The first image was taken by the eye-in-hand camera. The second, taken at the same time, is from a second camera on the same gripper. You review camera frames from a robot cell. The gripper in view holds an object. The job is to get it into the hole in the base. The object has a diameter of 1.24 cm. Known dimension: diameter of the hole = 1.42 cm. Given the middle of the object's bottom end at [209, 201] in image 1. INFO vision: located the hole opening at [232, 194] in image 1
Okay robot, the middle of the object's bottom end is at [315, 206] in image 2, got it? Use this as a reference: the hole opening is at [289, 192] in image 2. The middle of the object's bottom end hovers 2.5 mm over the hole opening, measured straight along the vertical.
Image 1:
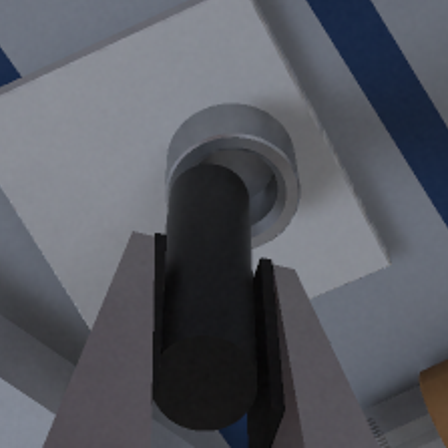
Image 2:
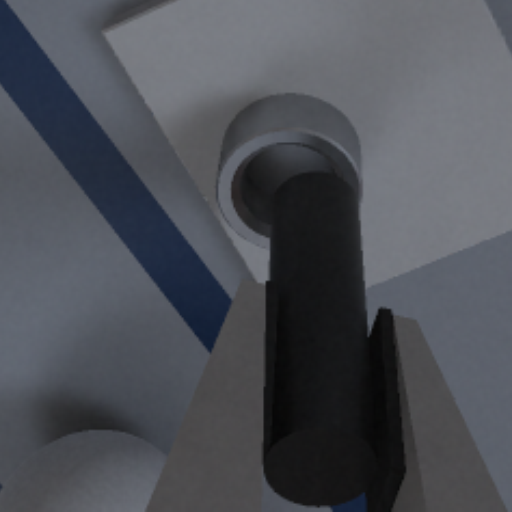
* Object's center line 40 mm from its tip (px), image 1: [204, 376]
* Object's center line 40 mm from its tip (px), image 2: [320, 457]
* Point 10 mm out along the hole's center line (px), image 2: [286, 237]
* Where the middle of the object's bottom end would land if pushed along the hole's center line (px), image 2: [315, 196]
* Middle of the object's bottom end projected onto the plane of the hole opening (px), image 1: [208, 191]
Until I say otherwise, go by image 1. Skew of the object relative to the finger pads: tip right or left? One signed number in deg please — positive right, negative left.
3
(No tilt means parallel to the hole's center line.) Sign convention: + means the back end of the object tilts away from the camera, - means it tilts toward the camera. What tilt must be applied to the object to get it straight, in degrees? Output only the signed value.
+5
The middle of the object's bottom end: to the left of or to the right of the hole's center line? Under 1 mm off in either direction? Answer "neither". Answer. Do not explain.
Left
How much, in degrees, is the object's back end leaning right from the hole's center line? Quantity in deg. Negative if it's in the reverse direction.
-1
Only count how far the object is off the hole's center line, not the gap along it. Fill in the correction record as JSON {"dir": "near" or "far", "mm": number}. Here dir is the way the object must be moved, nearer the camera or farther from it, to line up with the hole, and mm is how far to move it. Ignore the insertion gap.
{"dir": "far", "mm": 1}
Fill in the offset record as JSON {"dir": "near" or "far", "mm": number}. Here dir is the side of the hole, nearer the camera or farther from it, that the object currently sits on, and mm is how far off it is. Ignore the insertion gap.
{"dir": "near", "mm": 1}
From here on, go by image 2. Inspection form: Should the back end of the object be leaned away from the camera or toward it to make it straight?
The back end should be leaned 5° toward the camera.
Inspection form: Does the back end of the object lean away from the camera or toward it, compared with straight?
The back end leans 5° away from the camera.
